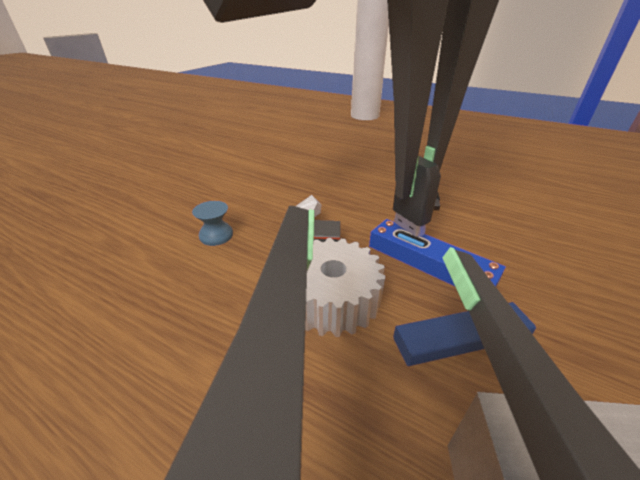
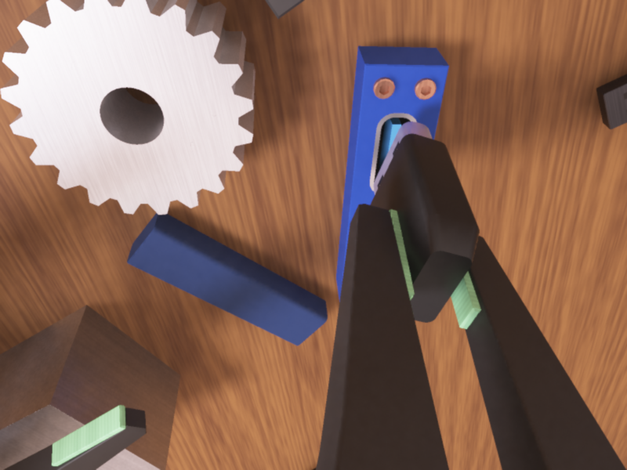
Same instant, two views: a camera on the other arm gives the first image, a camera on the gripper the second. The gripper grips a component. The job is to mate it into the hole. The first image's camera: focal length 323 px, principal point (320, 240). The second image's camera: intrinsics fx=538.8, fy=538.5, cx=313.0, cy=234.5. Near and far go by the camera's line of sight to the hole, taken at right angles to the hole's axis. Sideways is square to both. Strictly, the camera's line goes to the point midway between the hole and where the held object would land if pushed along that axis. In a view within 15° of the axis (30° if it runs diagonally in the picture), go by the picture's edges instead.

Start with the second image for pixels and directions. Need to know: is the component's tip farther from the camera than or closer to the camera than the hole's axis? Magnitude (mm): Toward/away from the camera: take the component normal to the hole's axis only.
2.6 mm closer
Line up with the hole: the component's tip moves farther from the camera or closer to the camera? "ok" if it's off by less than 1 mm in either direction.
Farther
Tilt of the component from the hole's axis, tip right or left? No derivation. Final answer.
Right
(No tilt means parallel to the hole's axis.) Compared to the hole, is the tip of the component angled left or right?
Right.
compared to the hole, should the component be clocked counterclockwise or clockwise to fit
counterclockwise
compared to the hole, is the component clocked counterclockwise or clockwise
clockwise
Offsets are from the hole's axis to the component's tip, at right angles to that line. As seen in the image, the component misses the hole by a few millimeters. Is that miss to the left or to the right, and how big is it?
To the right, 1.4 mm
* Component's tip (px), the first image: (409, 227)
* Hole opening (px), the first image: (411, 238)
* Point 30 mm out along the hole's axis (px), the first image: (419, 197)
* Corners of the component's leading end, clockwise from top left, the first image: (392, 221), (400, 217), (426, 233), (417, 238)
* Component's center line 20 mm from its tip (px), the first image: (413, 200)
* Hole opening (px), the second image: (392, 156)
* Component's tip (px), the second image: (400, 160)
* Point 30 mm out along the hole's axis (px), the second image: (417, 223)
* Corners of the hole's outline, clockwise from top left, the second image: (382, 117), (415, 117), (402, 191), (372, 191)
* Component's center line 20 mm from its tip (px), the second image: (412, 206)
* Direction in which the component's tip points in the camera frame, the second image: [0.00, -0.62, 0.79]
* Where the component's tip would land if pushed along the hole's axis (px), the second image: (395, 146)
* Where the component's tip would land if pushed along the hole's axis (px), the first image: (407, 236)
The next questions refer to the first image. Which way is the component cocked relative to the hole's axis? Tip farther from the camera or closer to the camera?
Farther
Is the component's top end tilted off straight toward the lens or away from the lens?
Toward the lens, 3 degrees.
